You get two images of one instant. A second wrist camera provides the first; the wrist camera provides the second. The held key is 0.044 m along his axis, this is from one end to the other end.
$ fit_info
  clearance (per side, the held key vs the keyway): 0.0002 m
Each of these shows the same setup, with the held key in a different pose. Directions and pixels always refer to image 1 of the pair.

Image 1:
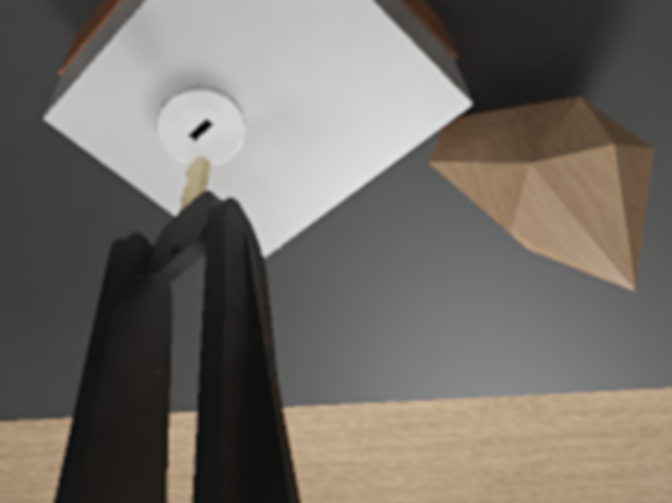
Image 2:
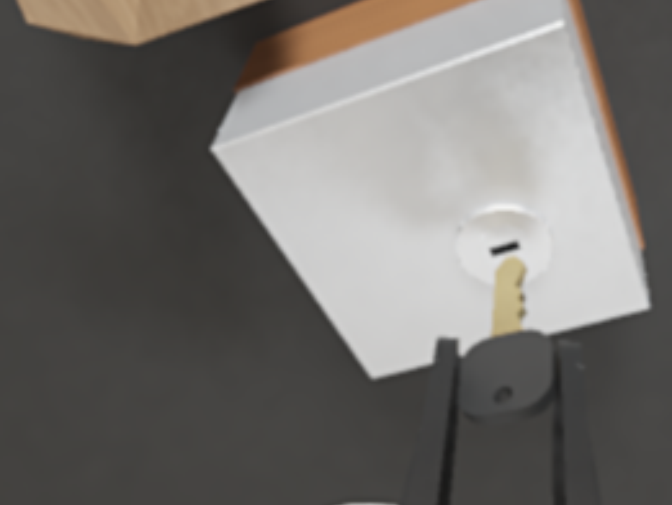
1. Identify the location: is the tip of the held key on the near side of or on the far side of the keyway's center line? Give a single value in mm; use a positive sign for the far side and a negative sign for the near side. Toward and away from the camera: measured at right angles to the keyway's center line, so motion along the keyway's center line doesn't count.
4.0
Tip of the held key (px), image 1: (198, 162)
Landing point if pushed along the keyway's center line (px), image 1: (201, 143)
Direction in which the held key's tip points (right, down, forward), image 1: [0.10, -0.59, 0.80]

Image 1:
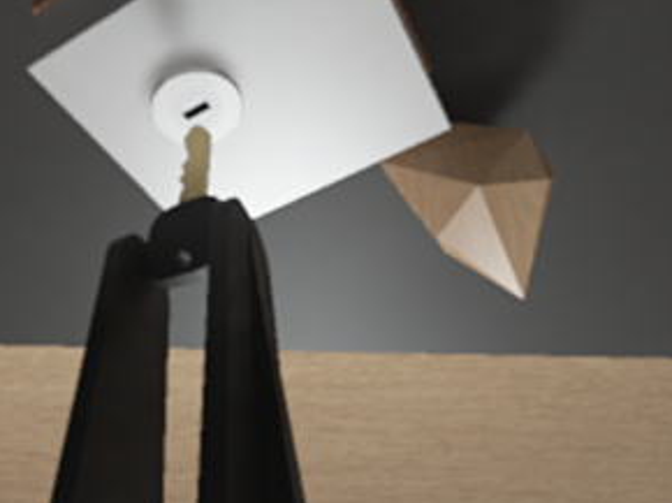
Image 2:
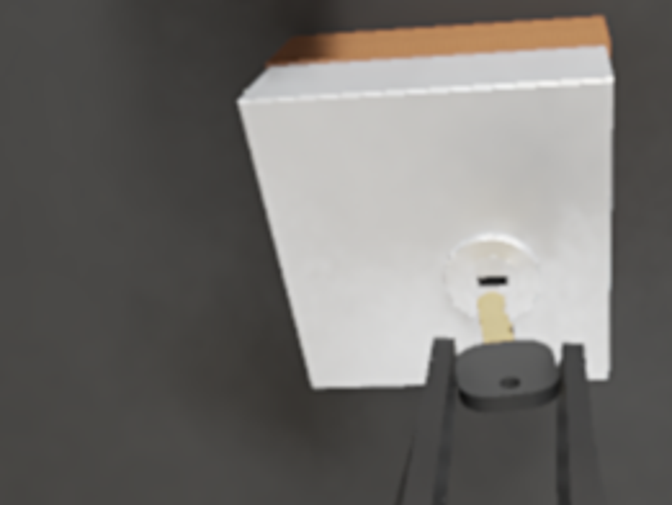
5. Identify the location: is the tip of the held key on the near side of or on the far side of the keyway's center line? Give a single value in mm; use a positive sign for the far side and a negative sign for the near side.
-0.2
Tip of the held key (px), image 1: (198, 128)
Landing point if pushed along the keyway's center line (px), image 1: (196, 110)
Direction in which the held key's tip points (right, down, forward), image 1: [0.08, -0.83, 0.55]

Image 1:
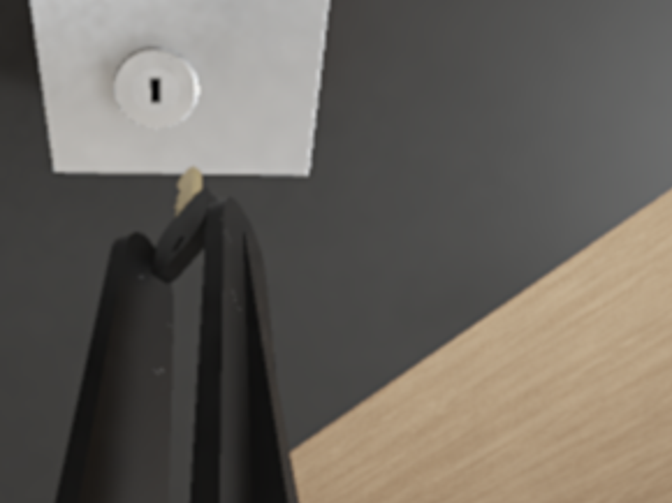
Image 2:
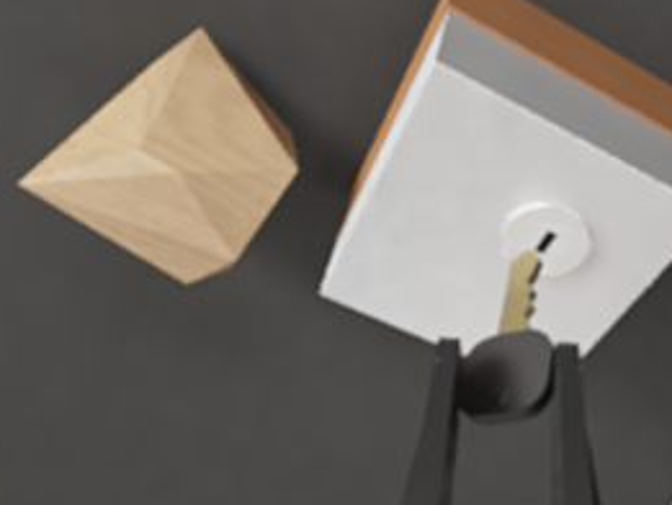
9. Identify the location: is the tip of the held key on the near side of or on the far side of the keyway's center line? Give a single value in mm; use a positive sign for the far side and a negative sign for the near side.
10.8
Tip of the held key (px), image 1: (189, 174)
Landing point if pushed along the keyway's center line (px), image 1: (191, 130)
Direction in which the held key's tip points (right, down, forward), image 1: [0.04, -0.50, 0.87]

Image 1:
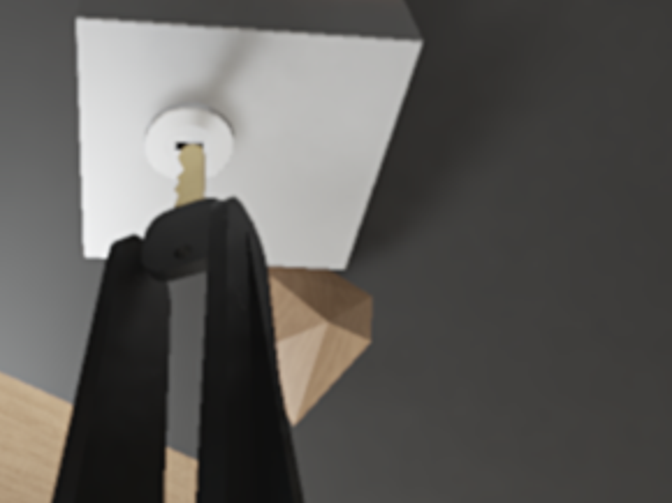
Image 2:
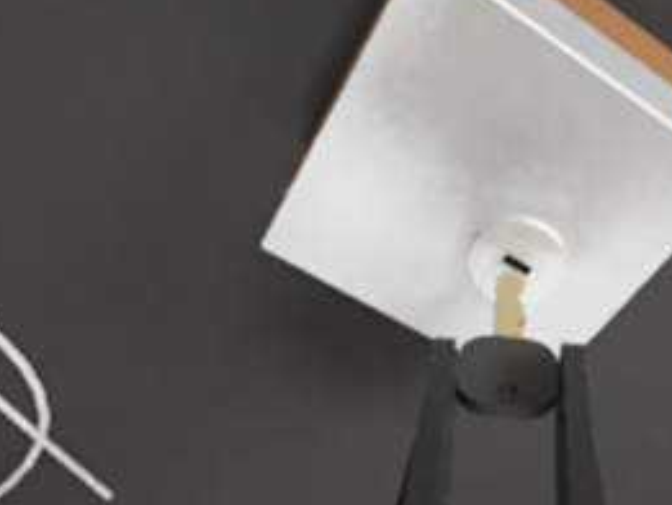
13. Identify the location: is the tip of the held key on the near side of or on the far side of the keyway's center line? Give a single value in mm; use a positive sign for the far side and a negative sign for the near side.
-1.5
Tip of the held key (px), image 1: (191, 148)
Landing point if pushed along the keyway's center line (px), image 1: (191, 141)
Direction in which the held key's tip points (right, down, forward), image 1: [0.04, -0.69, 0.72]

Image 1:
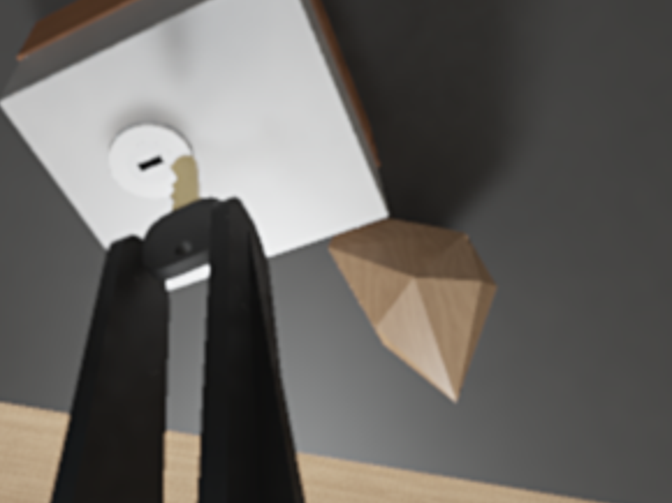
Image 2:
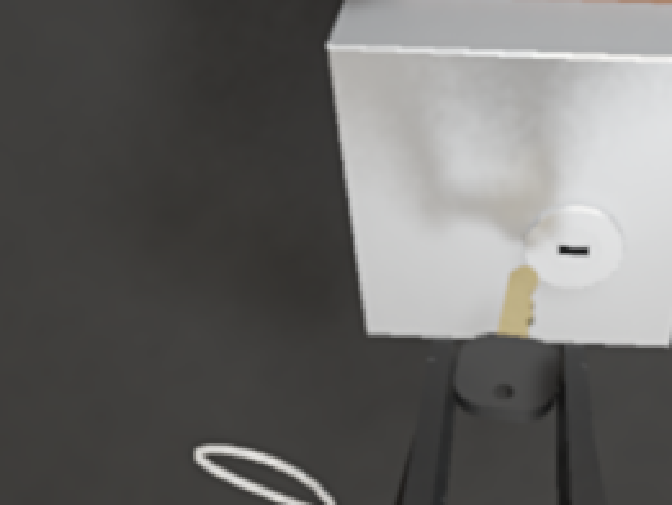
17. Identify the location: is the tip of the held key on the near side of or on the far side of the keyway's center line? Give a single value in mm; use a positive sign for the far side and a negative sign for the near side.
-7.0
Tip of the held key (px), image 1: (183, 159)
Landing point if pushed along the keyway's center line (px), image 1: (184, 146)
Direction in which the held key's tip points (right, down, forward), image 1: [-0.02, -0.62, 0.79]
